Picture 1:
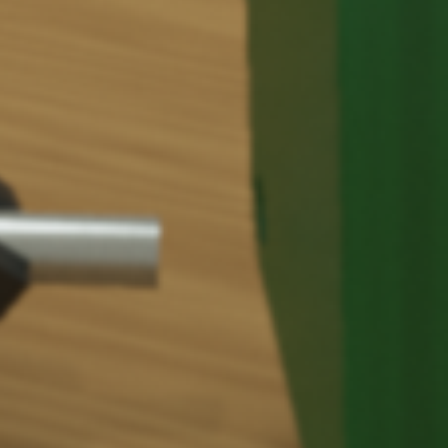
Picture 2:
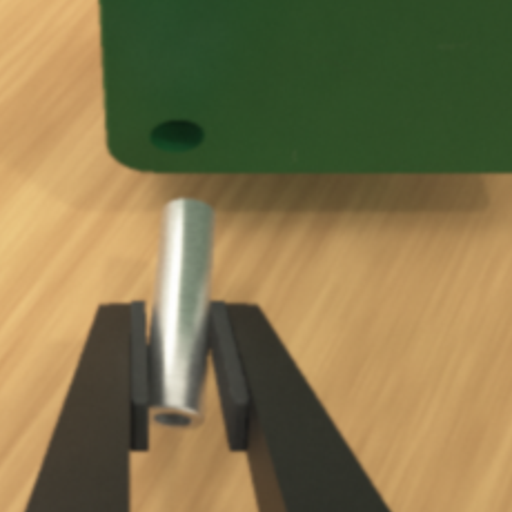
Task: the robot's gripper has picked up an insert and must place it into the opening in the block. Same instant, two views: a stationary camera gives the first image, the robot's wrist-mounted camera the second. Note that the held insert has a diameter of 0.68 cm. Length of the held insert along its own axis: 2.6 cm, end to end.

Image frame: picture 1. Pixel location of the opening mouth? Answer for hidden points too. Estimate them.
[260, 210]

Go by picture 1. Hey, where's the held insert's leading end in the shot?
[158, 253]

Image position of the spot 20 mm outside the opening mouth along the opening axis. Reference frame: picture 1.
[49, 227]

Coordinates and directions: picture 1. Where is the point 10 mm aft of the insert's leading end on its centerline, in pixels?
[52, 250]

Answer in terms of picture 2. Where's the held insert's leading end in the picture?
[188, 214]

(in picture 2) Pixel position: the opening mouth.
[177, 136]

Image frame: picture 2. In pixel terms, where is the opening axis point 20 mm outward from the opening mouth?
[182, 277]

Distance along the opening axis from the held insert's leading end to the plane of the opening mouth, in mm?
9.9 mm

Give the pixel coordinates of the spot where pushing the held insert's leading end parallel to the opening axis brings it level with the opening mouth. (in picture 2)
[185, 150]

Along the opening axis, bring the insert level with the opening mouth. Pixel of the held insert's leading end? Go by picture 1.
[263, 245]

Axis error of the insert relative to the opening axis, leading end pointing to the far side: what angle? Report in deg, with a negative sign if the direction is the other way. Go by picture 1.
-3

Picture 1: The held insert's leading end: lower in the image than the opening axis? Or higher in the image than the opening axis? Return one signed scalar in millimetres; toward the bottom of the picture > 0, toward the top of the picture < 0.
3.2

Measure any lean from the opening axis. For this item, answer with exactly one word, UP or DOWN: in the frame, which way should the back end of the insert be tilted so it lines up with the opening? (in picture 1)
DOWN

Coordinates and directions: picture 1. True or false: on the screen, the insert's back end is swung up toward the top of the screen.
True

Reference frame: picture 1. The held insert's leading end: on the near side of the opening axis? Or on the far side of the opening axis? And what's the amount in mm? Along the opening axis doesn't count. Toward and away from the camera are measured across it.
Far side, 0.4 mm
